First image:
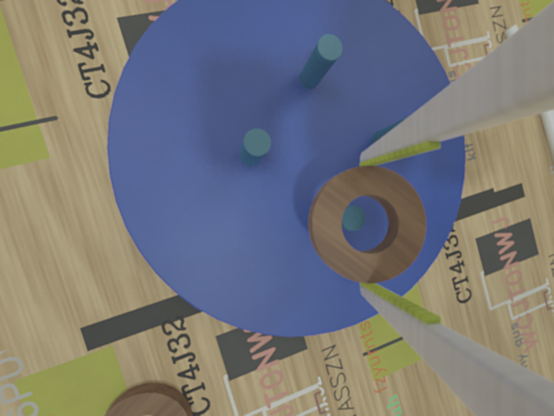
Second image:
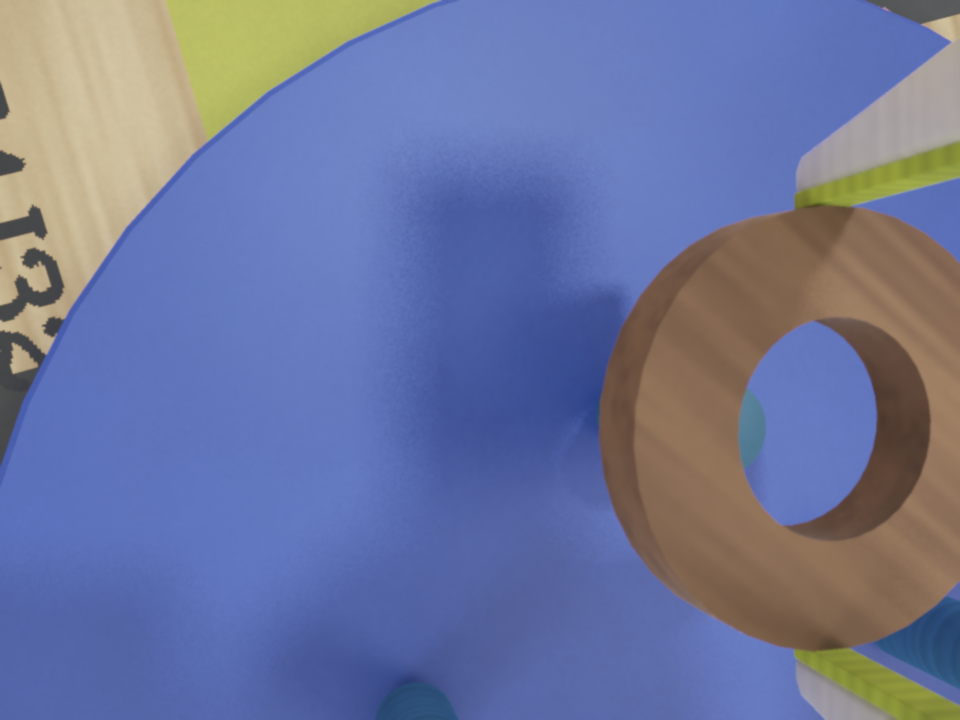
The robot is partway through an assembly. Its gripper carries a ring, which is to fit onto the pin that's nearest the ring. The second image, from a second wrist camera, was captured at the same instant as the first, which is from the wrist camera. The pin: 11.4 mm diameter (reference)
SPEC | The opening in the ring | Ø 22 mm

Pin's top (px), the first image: [353, 218]
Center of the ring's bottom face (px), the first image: [361, 223]
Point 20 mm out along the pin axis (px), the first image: [378, 220]
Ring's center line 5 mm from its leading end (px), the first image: [366, 223]
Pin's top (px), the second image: [720, 427]
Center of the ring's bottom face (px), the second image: [788, 421]
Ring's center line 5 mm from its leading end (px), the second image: [817, 426]
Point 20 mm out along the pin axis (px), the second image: [805, 441]
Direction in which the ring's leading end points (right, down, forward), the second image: [-0.29, -0.03, 0.96]
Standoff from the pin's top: 11.9 mm
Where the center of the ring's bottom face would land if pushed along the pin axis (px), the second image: [740, 415]
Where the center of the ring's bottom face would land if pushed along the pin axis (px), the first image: [348, 221]
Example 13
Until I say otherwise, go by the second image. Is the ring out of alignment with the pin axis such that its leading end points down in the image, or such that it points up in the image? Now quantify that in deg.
Up, 1°
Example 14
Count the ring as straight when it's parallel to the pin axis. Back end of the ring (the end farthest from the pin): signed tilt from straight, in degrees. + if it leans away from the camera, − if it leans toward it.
7°
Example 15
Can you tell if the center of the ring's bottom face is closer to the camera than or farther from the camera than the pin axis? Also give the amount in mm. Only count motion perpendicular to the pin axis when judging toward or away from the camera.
Farther, 2.1 mm
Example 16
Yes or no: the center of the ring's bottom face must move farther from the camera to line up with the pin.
No
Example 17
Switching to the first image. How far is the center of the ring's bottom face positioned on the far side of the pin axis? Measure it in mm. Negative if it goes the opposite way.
-2.2
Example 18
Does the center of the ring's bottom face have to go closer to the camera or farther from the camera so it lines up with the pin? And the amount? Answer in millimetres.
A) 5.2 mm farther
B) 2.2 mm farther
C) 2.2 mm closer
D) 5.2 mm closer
B
